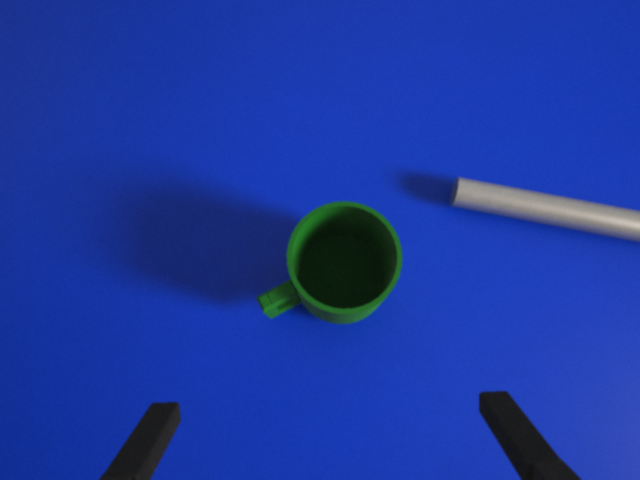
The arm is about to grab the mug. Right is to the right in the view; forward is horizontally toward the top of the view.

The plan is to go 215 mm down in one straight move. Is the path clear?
Yes.
